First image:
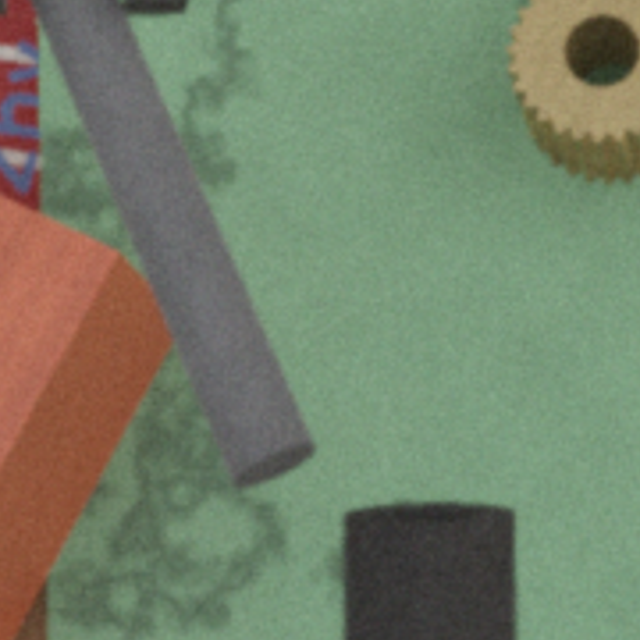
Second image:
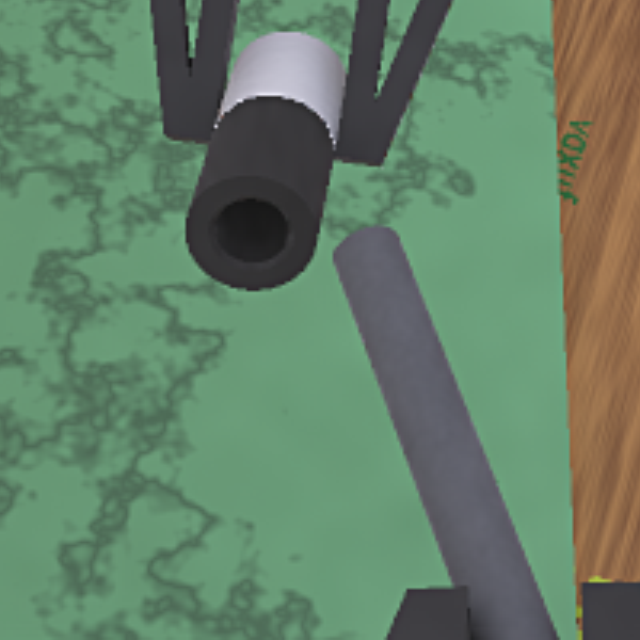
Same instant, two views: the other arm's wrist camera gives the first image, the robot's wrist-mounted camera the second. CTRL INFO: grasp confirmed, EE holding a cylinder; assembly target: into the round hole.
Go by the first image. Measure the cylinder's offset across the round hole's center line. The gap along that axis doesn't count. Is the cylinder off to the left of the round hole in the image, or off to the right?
It's off to the left.

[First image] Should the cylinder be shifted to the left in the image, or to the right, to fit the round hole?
It should be shifted to the right.

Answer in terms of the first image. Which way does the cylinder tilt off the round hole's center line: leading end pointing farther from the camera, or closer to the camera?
Closer

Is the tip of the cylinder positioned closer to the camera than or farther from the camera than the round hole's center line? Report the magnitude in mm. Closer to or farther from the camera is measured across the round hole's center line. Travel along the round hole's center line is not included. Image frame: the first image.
Closer, 1.2 mm

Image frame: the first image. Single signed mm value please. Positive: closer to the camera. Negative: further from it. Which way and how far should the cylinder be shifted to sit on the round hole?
-1.2

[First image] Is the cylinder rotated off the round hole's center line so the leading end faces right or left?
Right

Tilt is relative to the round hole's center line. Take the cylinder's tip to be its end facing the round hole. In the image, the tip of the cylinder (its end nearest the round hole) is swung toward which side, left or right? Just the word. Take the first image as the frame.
right
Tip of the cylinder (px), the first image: (275, 466)
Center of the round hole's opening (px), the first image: (428, 513)
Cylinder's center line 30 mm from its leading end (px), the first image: (85, 24)
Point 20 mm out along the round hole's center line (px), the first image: (424, 158)
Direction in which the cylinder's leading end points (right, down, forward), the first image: [0.42, 0.81, -0.41]
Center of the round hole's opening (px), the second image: (251, 233)
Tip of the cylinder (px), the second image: (365, 248)
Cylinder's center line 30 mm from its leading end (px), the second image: (508, 619)
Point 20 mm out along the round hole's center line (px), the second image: (209, 396)
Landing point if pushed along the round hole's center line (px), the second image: (369, 227)
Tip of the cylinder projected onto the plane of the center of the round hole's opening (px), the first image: (275, 520)

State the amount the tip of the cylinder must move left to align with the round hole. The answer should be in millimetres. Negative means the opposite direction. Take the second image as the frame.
8.4

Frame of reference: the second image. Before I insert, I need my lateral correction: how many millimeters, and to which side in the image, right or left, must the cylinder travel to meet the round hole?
8.4 mm, left

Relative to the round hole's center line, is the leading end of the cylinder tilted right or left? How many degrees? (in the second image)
Left, 26 degrees

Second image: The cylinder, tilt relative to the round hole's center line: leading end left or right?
Left
